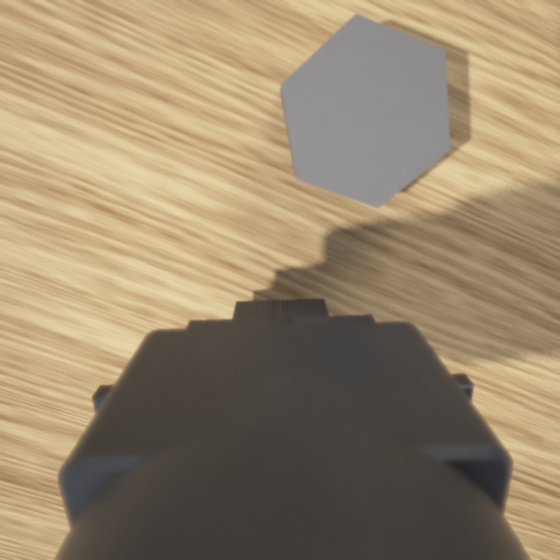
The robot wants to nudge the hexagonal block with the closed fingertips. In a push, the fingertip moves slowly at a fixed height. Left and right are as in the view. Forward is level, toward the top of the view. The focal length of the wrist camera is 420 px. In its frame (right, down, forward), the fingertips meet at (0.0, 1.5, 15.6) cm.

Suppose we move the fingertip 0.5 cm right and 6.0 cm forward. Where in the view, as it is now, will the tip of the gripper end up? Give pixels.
(297, 151)

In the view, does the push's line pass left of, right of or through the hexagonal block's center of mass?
Left of it

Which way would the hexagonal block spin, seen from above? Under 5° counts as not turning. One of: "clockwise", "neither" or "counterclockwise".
clockwise

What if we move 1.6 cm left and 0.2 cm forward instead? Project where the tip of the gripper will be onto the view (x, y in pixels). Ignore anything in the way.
(237, 315)
